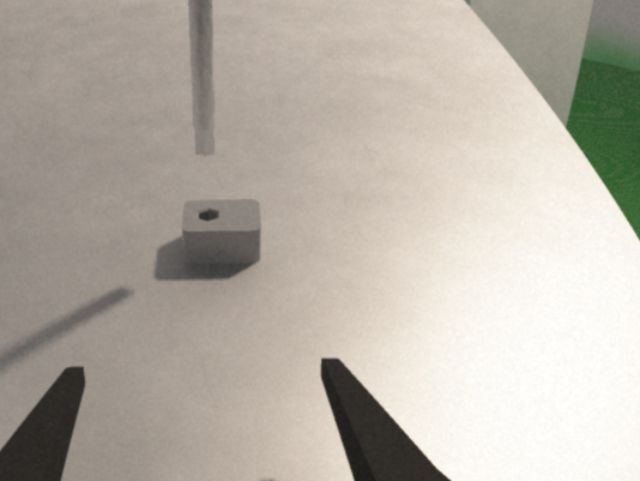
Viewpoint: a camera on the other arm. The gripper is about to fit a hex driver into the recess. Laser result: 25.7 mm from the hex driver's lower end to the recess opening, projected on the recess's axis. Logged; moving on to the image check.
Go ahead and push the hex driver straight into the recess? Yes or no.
Yes. It's lined up and straight, so guide it straight in.
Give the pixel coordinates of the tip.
(205, 152)
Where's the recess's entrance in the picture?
(208, 214)
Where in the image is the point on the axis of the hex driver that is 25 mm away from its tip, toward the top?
(203, 86)
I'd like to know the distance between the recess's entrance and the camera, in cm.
24.6 cm
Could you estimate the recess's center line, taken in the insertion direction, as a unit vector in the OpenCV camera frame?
[0.01, 0.72, 0.69]
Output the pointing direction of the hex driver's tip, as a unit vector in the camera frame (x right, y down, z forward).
[0.01, 0.73, 0.69]
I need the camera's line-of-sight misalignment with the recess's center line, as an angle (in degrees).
60.0 deg
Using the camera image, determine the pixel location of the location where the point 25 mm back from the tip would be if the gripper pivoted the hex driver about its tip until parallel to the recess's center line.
(203, 86)
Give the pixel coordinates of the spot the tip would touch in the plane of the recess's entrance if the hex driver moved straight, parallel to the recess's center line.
(207, 214)
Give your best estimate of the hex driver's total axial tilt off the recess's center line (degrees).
0.1 deg
